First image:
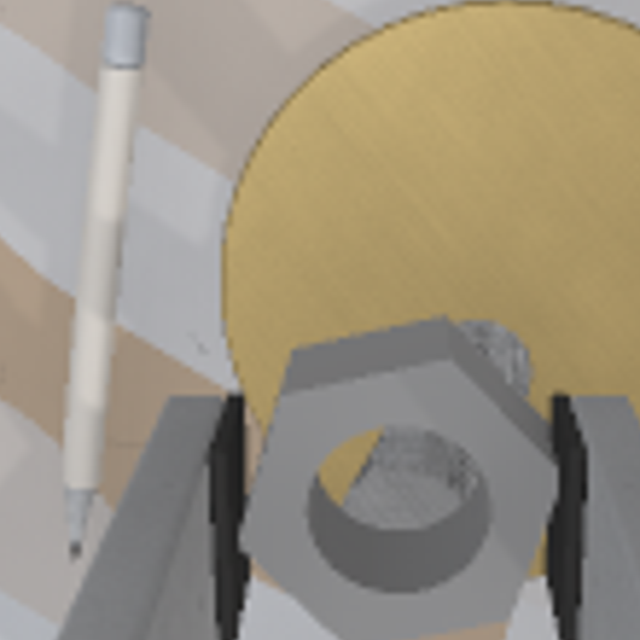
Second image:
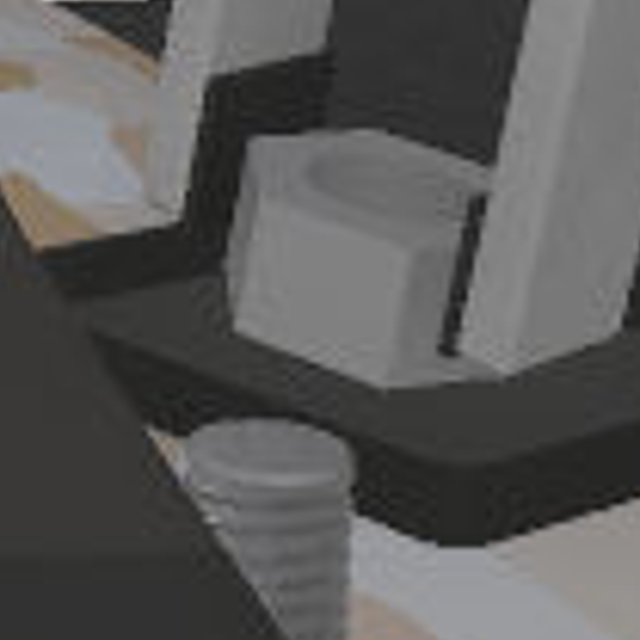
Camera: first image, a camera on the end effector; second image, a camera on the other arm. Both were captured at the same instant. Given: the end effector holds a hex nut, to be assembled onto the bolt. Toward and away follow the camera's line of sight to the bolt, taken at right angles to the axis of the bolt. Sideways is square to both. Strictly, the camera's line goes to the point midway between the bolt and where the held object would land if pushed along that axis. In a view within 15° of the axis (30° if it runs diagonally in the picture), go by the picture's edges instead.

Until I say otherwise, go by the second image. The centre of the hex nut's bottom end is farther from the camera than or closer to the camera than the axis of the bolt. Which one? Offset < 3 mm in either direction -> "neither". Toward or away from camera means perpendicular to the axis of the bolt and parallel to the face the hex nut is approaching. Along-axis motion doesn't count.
farther

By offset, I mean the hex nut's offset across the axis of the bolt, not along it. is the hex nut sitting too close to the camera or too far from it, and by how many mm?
too far from the camera, 12.3 mm

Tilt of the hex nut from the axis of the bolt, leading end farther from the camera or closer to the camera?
farther

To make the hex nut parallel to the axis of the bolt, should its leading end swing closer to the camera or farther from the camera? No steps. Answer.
closer

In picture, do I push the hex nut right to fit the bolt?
No

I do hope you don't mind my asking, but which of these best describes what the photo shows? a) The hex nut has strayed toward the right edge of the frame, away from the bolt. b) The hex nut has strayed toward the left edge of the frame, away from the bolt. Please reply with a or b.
a

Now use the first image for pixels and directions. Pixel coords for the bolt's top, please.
(406, 534)

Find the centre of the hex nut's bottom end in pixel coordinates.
(398, 454)

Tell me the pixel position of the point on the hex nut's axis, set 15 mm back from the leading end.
(398, 504)

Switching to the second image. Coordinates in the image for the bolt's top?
(268, 446)

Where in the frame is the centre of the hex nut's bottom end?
(365, 319)

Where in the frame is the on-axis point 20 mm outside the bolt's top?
(274, 277)

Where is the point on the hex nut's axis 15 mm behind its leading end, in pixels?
(389, 203)

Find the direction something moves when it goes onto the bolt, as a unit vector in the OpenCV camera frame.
[0.00, 0.99, 0.15]

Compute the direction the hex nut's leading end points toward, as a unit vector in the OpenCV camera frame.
[-0.12, 0.95, 0.29]

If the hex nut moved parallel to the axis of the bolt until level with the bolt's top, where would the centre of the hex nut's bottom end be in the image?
(361, 418)

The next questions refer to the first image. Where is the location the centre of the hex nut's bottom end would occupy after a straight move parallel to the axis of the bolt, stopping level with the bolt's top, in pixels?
(416, 421)

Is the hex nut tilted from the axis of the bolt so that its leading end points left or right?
left

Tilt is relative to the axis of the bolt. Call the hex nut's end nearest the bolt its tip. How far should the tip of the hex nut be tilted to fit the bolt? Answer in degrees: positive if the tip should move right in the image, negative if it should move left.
+10°
